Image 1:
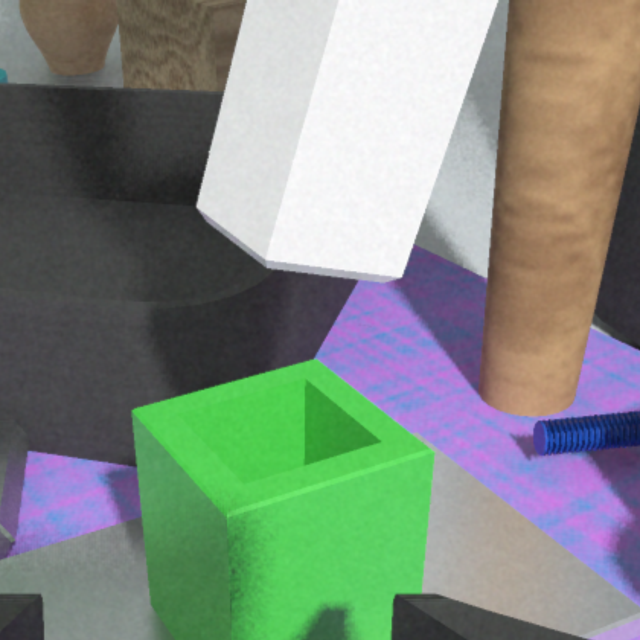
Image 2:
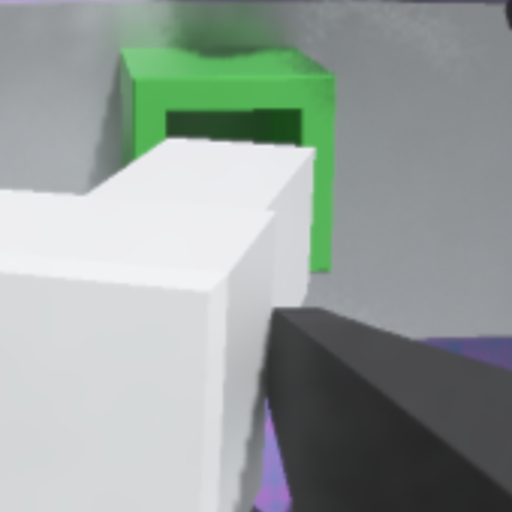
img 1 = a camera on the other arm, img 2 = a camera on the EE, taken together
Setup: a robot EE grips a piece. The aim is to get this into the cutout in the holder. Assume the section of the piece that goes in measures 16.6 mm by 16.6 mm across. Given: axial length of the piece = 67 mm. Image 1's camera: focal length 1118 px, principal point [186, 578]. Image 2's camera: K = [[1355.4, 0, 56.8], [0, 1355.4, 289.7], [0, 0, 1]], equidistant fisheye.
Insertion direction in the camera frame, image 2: [0.00, -0.29, 0.96]
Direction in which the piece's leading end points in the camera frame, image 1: [-0.24, 0.83, 0.50]
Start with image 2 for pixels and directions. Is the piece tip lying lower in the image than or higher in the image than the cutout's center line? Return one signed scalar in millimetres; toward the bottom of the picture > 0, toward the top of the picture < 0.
-0.4
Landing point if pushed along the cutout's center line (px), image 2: [219, 174]
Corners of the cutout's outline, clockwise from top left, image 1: [177, 414], [305, 378], [382, 441], [243, 484]
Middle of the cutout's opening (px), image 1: [276, 427]
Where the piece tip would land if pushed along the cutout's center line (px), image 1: [293, 424]
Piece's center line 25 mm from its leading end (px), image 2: [190, 269]
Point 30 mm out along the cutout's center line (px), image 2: [269, 236]
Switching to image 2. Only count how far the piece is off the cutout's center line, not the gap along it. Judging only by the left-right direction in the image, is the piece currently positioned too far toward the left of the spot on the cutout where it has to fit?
Yes
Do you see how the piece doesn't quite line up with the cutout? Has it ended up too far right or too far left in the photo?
It's ended up too far left.
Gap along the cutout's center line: 21.2 mm
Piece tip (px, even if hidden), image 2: [240, 213]
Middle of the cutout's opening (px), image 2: [234, 177]
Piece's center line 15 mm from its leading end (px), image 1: [337, 104]
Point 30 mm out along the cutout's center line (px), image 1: [274, 170]
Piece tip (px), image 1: [294, 251]
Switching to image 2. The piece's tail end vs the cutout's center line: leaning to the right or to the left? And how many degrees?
19° left
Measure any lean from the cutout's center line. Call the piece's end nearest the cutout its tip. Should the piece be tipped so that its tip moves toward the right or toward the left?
Its tip should move toward the left.
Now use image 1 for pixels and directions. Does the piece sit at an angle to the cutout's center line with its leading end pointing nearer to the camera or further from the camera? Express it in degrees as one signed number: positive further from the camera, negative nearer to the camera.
-9
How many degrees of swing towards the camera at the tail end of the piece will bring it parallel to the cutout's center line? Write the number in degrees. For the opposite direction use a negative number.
9
